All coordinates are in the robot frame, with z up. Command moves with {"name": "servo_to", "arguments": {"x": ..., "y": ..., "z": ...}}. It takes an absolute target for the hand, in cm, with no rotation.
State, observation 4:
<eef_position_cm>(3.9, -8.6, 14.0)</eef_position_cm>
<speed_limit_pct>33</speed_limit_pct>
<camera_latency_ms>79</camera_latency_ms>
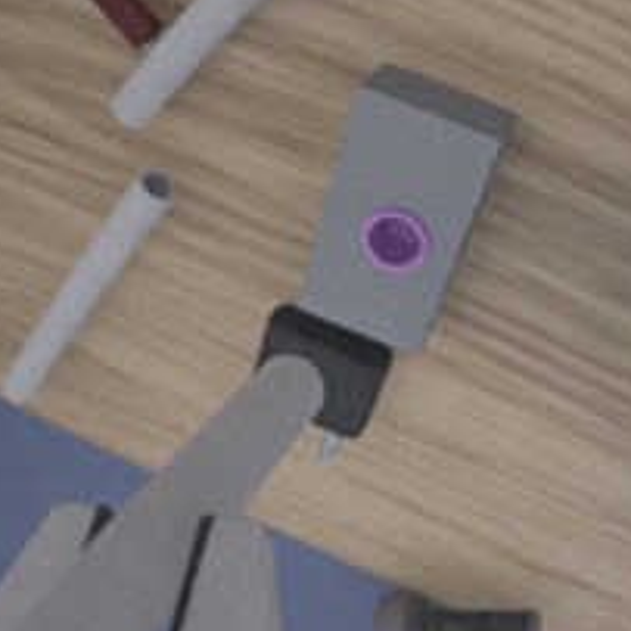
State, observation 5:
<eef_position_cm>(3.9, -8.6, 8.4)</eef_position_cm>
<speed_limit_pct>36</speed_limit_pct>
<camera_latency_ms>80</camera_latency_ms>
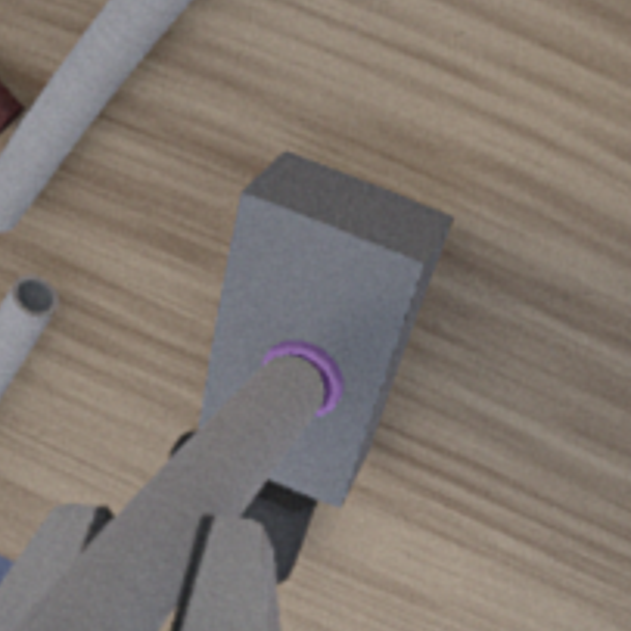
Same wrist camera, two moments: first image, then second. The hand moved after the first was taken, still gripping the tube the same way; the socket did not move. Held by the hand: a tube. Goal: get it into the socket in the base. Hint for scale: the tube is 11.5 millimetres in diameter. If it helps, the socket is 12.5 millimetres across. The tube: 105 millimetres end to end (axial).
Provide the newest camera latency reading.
80 ms
